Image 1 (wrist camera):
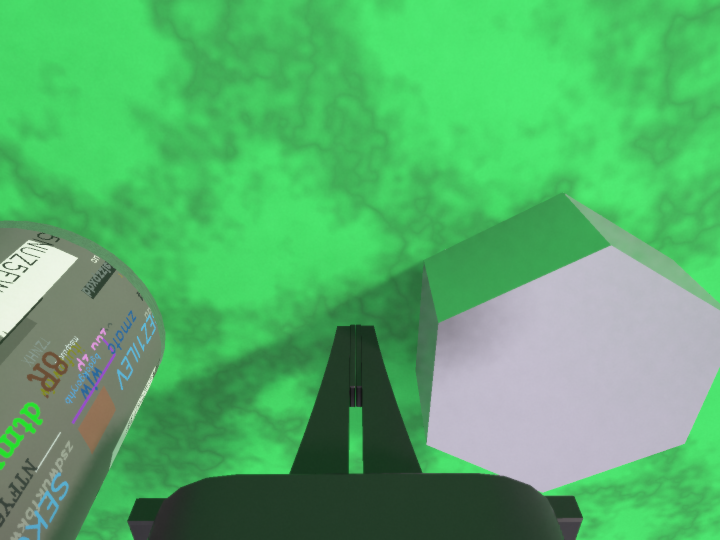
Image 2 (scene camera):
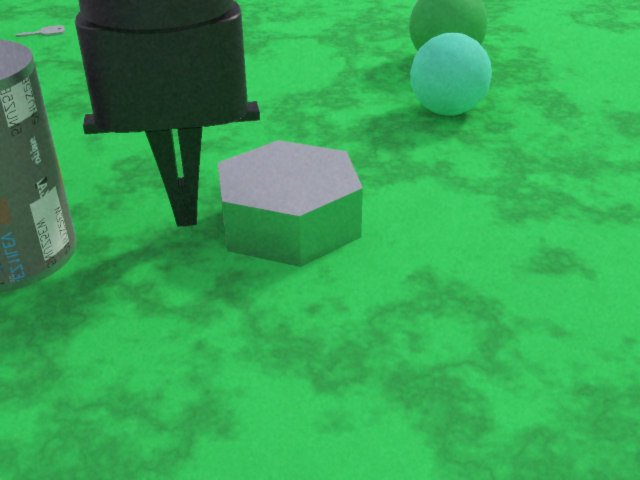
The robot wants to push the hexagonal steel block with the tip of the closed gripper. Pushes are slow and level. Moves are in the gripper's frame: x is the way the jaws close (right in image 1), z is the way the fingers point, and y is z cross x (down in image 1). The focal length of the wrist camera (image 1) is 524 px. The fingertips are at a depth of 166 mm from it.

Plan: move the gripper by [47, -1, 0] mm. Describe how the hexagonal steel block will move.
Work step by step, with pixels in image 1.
The push goes from [355, 333] to [505, 330].
In image 1, it goes mostly right.
The center of mass is at [552, 350]. Projected to the push's height, it's at [543, 332].
The push's line passes through the center of mass.
Pushing right, through the center of mass, slides it with almost no turn.
Answer: It slides along with almost no turn.

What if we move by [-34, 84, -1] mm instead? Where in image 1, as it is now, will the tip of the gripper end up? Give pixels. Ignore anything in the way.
[270, 506]

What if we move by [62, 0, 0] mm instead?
[551, 333]

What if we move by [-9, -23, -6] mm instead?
[323, 282]

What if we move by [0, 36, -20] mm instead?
[355, 463]
